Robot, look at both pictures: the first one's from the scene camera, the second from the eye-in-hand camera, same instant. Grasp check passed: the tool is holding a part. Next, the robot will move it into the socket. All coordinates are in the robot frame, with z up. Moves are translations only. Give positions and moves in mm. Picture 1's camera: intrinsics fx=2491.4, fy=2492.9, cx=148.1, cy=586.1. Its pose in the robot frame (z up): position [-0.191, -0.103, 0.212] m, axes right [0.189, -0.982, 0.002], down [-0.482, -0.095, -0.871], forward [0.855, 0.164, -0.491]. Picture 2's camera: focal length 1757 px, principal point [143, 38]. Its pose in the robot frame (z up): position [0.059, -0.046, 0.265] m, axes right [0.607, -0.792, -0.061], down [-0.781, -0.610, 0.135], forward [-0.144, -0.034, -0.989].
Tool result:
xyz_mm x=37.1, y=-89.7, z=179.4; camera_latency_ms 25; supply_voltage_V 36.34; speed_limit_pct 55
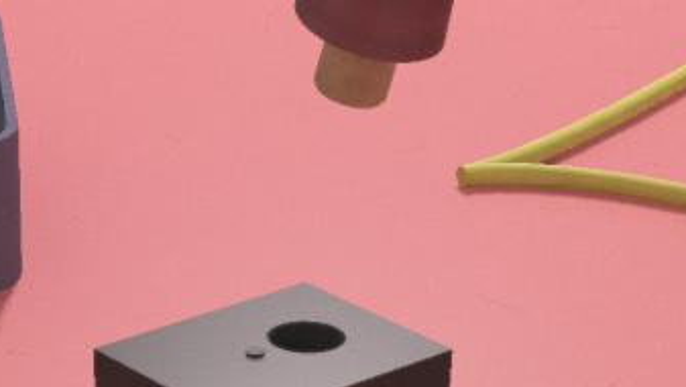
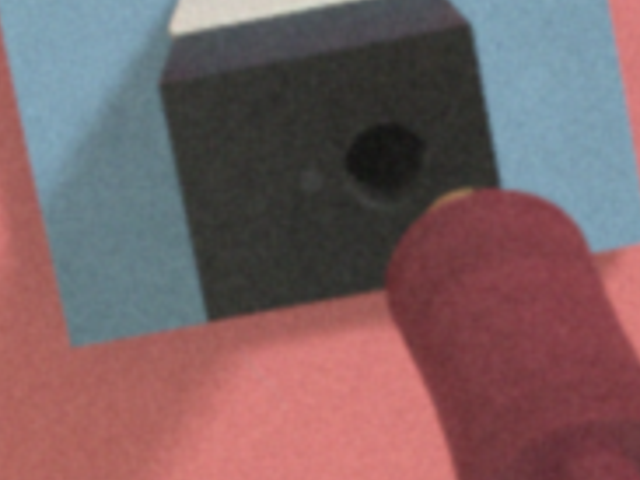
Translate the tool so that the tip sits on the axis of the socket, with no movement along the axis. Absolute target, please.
x=34.5, y=-86.7, z=179.4
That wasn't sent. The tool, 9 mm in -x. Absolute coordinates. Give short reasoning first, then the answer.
Now at x=37.1, y=-89.7, z=179.4
Move by x=-9.0, y=0.0, z=0.0
x: 37.1 - 9.0 = 28.1
y: -89.7 + 0.0 = -89.7
z: 179.4 + 0.0 = 179.4
Answer: x=28.1, y=-89.7, z=179.4
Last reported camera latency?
25 ms
